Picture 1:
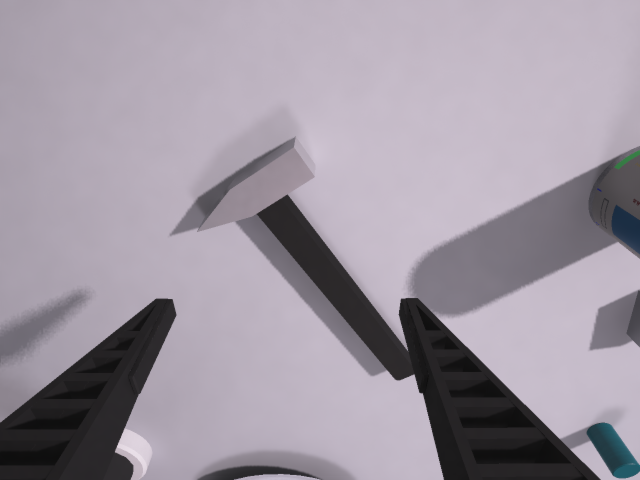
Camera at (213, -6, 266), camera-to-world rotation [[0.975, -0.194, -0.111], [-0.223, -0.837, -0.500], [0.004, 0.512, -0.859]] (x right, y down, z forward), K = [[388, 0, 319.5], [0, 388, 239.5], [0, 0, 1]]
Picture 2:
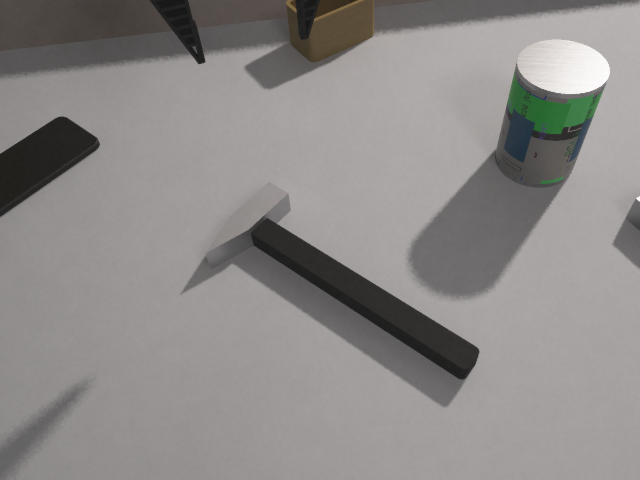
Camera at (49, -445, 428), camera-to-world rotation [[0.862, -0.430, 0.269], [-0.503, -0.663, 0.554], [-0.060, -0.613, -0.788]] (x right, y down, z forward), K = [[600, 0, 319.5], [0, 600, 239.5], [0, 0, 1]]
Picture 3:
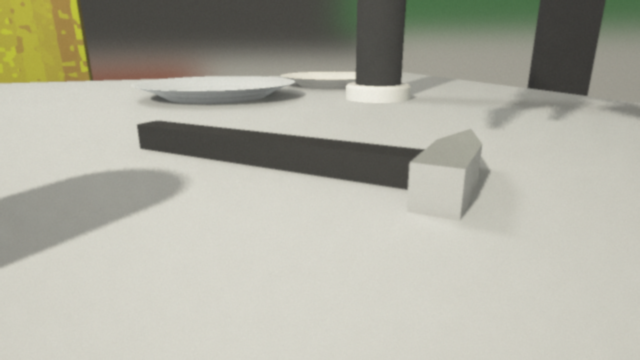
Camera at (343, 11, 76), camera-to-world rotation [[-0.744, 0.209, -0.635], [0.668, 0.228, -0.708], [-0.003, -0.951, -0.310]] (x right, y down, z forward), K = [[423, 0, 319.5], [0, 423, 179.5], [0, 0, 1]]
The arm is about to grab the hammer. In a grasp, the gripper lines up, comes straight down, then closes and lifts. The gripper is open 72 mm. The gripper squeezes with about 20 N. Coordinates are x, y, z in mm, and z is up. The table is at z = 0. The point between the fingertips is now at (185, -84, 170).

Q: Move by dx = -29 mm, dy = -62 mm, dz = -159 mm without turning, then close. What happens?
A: It swings in the fingers, since they grip too far from its center of mass.
